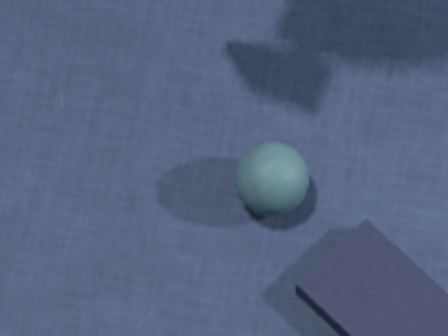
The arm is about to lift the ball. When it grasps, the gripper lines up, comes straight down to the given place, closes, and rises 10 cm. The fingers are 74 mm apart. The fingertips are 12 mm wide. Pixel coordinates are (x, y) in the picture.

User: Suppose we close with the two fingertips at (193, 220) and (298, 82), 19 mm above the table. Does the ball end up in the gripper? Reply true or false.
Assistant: false
